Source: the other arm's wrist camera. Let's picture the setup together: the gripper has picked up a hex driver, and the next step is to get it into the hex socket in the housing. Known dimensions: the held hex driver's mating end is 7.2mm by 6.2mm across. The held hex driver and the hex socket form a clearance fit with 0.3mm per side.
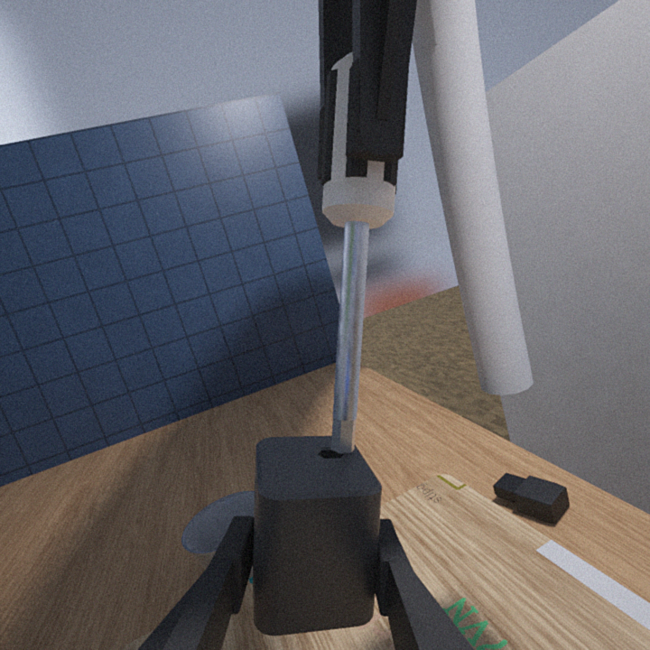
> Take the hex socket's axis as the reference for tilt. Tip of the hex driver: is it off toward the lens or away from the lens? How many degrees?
Toward the lens, 4°
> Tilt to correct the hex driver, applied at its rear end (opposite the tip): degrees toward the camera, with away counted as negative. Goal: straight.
4°
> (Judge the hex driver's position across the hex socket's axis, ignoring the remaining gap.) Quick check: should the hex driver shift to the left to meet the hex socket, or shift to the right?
It should shift to the left.
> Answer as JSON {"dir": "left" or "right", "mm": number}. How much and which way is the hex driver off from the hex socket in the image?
{"dir": "right", "mm": 3.6}
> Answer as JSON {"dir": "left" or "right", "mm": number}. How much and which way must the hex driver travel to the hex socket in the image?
{"dir": "left", "mm": 3.6}
